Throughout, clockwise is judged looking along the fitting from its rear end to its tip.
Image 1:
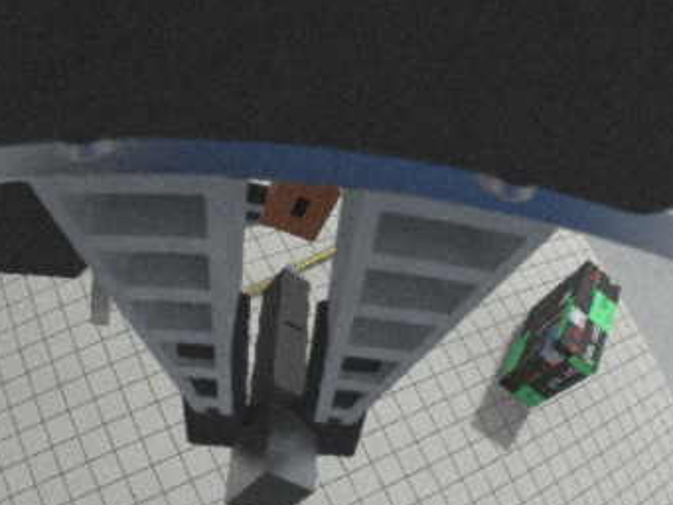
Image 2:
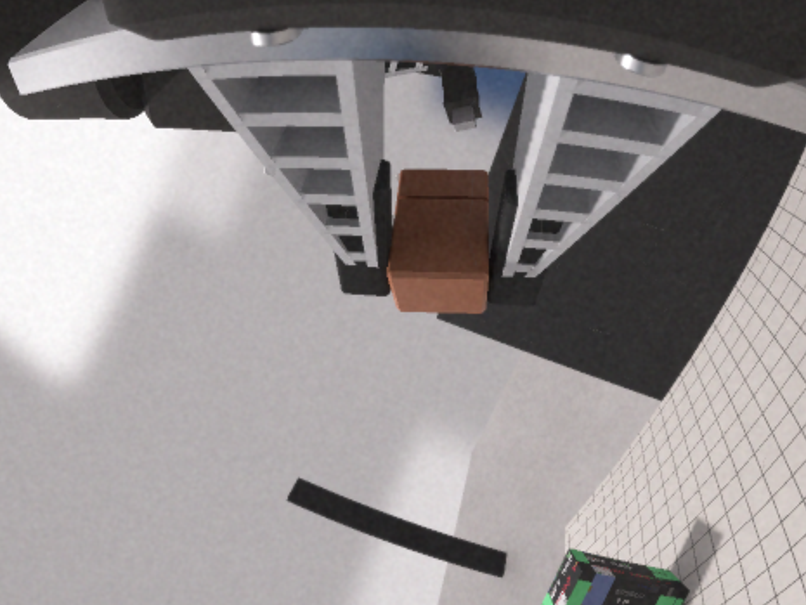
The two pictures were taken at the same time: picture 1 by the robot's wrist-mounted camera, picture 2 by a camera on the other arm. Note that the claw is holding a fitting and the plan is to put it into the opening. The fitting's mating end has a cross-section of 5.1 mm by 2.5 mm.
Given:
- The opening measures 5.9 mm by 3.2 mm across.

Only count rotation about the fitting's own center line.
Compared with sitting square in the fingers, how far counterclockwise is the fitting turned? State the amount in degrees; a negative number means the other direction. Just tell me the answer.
-30
